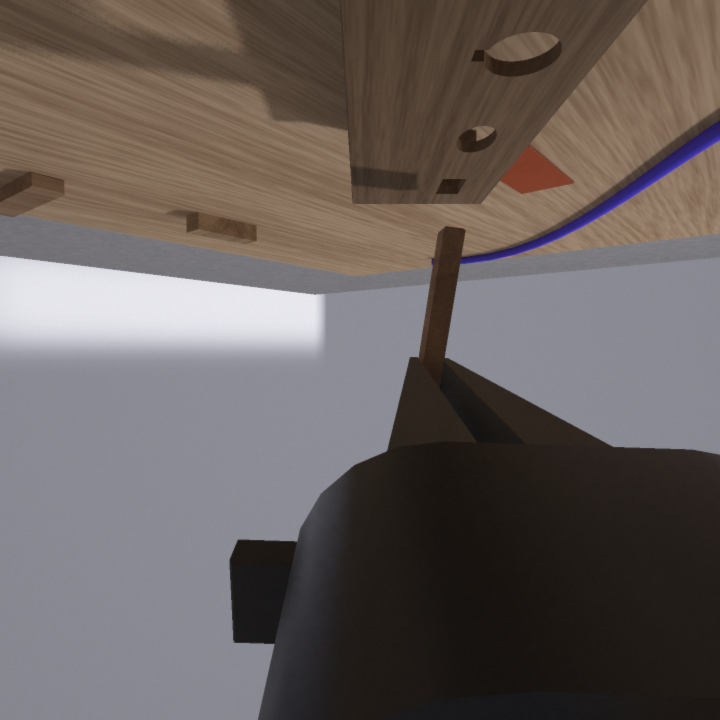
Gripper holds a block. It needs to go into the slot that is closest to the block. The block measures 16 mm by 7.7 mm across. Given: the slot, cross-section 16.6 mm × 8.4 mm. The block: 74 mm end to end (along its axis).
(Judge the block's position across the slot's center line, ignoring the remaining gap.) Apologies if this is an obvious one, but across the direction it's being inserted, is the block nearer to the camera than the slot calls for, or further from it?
further

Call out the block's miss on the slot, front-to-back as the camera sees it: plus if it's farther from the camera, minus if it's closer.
+3.4 mm

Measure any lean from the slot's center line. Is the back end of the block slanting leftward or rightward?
It slants leftward.

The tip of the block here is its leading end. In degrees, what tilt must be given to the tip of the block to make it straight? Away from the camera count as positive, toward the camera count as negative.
+5°

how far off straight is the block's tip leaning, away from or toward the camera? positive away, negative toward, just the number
-5°

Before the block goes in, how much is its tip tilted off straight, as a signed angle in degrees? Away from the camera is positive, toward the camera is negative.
-5°
